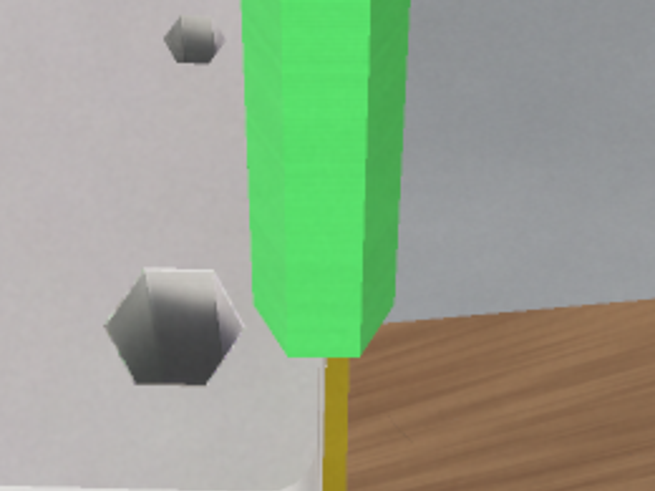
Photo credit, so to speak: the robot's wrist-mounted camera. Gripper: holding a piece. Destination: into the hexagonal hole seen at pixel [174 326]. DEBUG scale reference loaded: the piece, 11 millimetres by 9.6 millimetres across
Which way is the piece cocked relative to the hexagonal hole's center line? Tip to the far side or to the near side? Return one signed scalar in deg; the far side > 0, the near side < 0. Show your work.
Tip at [323, 309]
30 mm back along its center line: [325, 58]
If it were straight, that would be at [322, 135]
The difference has a component of 80.8 px to the far side
At about 13.35 px/mm, that's 80.8 / 13.35 = 6.1 mm
Its back end leans asin(6.1 / 30) = 12° that way, so its tip points to the near side
Answer: -12
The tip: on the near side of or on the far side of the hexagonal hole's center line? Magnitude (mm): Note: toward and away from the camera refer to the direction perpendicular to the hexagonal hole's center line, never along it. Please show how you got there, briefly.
Tip at [323, 309], hexagonal hole at [174, 326]
Gap along the axis ≈ 10.4 mm
Pushed straight in, it lands at [323, 357]
Its miss has a component of 45.8 px to the near side
Scale that way ≈ 11.39 px/mm
Offset = 45.8 / 11.39 = 4.0 mm
Answer: near side, 4.0 mm
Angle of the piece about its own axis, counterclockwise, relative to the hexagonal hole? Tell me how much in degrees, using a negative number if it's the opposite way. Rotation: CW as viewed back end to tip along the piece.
+1
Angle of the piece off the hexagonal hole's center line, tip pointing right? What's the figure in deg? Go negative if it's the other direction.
-2
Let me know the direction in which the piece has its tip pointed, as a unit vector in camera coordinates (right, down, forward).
[0.00, 0.68, 0.73]
